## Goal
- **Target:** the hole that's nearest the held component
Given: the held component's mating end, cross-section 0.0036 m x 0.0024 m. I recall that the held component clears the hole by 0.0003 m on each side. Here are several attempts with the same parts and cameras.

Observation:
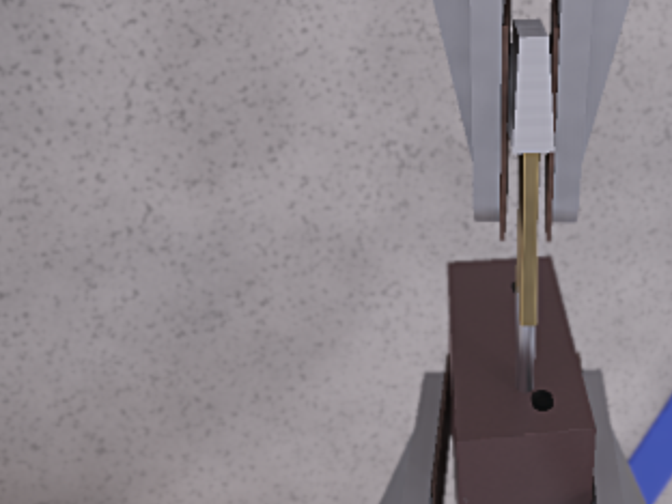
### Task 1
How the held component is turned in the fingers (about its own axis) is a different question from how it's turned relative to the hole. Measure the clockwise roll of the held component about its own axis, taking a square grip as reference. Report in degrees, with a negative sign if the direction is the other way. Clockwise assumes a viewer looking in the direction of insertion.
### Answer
-7
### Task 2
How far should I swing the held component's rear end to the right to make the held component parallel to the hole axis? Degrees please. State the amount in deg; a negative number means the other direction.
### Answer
0
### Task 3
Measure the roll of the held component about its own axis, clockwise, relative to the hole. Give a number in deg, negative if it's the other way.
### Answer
0
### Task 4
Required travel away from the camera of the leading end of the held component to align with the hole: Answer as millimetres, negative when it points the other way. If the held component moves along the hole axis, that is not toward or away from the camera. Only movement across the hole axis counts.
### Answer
-2.8
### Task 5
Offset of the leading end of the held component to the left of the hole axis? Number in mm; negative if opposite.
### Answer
+2.4
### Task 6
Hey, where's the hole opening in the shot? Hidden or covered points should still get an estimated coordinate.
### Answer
[542, 400]
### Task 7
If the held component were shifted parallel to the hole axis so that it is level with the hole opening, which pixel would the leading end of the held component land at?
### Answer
[524, 385]
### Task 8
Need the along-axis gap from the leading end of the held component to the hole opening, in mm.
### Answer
0.2

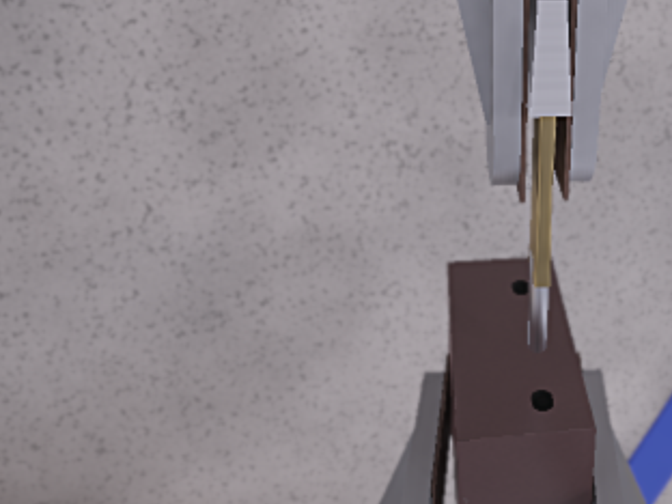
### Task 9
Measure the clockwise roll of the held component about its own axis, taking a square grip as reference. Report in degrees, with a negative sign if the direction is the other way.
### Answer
0
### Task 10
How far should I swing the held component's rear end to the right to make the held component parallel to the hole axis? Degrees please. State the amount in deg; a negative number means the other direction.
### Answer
0
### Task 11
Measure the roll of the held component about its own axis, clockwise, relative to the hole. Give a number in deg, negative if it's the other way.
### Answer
0
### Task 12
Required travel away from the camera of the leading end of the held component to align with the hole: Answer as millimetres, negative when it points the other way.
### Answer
-6.1
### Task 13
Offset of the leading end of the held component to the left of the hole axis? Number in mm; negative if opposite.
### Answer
+1.0
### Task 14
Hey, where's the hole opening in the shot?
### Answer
[542, 400]
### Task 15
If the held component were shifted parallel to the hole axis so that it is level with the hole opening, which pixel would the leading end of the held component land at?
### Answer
[536, 369]
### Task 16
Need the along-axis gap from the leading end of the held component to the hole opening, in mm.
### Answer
4.3

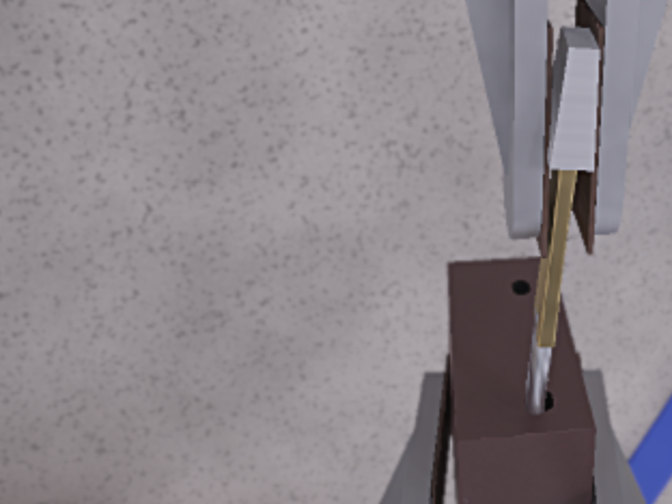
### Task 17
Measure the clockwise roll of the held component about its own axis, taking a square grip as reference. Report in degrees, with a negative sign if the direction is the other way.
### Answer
+2
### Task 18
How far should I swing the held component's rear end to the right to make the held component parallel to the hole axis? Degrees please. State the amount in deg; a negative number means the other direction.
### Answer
-4
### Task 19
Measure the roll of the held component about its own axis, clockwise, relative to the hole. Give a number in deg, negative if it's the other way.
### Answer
+2
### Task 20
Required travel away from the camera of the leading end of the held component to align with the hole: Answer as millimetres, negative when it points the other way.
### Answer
+2.5
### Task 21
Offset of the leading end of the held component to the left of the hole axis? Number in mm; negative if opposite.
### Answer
+1.0
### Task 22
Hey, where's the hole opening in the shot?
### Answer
[542, 400]
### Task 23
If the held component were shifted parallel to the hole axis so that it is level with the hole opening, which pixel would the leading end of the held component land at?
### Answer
[534, 413]
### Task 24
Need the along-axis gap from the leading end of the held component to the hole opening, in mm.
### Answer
1.4

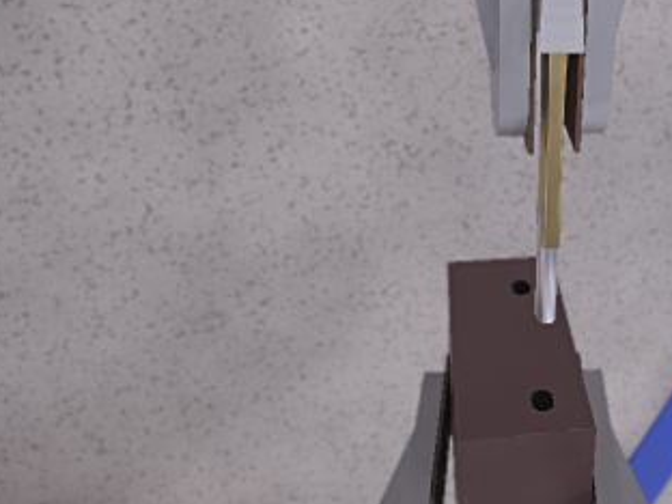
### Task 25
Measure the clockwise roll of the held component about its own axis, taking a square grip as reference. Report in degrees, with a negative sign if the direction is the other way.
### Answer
0
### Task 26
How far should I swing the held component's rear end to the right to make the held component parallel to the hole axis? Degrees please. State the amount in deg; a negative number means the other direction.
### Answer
0
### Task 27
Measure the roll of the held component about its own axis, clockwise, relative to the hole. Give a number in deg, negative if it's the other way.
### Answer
0
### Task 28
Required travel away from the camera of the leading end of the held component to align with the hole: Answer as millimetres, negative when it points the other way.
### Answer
0.0
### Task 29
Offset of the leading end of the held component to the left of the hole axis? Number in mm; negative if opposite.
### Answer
0.0
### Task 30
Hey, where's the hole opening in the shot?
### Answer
[542, 400]
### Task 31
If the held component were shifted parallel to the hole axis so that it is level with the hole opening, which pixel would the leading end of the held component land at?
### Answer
[542, 400]
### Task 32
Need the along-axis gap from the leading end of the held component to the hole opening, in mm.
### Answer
13.6

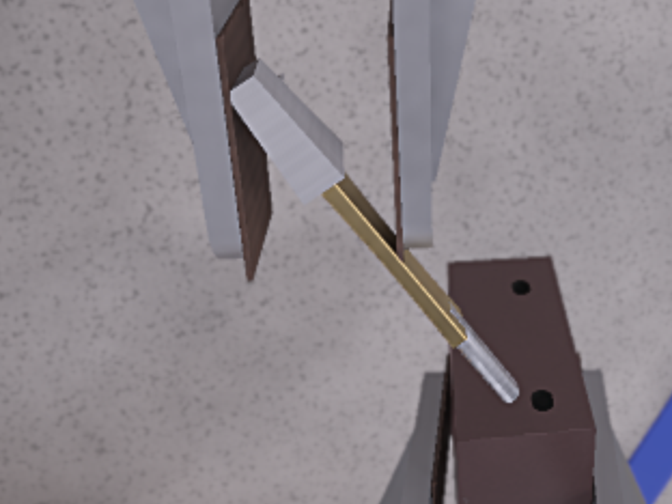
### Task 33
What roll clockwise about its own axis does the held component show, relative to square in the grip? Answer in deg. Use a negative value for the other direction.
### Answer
-6
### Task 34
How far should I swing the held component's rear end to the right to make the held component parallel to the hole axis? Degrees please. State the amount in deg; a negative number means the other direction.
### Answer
+33
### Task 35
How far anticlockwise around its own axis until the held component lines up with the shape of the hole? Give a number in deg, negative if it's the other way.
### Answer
-6
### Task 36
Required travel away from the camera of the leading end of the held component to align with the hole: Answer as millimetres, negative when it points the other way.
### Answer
+5.3
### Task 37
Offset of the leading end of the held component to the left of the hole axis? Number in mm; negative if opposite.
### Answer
+4.1
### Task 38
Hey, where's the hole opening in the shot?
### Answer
[542, 400]
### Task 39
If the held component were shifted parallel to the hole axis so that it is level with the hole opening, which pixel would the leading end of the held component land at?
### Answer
[510, 429]
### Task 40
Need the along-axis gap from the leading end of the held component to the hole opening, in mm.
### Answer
5.9

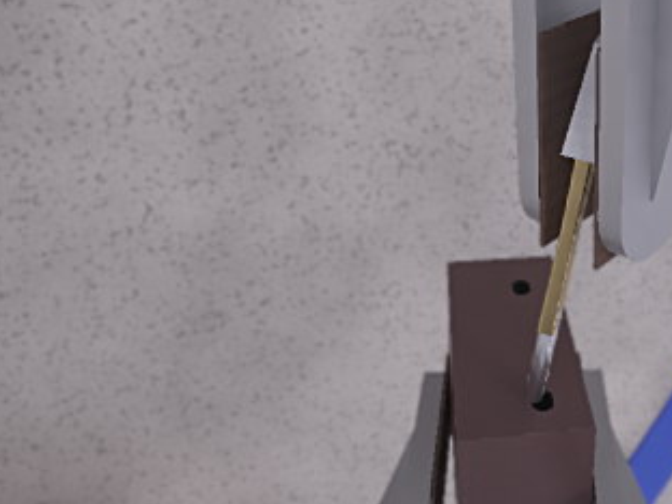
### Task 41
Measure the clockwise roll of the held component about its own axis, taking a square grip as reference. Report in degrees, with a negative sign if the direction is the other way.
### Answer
-26
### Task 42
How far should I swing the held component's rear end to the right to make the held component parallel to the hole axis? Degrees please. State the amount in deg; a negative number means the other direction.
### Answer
-9
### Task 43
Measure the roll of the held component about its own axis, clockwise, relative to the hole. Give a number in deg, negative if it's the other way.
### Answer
+21
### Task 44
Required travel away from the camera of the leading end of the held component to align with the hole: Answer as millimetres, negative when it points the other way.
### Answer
-0.7
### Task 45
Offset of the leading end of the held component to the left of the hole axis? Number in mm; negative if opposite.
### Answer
+1.1
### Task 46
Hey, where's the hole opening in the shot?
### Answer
[542, 400]
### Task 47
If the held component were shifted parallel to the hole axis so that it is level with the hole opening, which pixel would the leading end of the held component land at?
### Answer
[533, 396]
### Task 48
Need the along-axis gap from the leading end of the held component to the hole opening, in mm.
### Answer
0.4
